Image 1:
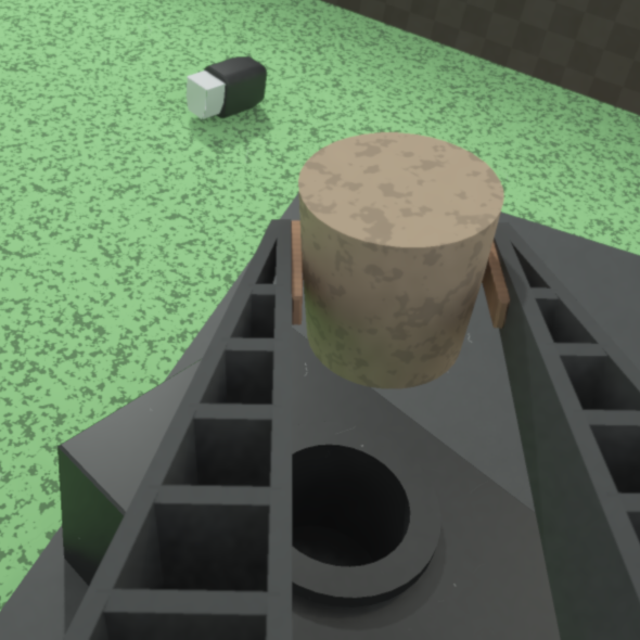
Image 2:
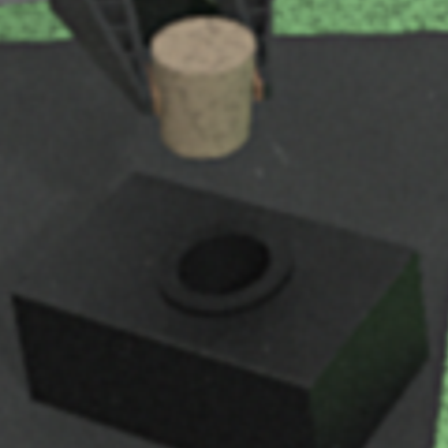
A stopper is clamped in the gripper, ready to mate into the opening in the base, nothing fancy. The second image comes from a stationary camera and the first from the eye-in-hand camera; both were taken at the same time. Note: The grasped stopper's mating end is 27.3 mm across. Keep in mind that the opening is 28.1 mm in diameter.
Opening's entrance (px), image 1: (338, 501)
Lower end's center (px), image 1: (383, 332)
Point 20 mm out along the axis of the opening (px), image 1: (356, 435)
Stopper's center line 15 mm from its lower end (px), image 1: (391, 260)
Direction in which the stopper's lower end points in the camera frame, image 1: [0.00, 0.78, 0.62]
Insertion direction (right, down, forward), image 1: [-0.11, 0.77, 0.63]
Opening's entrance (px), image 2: (224, 263)
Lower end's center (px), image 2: (205, 132)
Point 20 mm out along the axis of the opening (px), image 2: (216, 207)
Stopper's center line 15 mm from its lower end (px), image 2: (204, 87)
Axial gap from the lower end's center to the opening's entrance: 0.046 m
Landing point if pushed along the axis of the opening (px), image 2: (224, 263)
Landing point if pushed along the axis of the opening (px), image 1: (338, 502)
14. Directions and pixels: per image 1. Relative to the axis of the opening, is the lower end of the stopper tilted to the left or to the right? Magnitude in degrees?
6° right
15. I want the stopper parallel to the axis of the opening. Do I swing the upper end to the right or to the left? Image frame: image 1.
Right
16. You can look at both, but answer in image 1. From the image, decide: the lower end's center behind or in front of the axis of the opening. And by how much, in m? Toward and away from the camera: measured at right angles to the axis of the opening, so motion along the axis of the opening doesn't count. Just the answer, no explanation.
0.000 m
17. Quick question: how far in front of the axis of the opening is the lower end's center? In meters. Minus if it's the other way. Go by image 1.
0.000
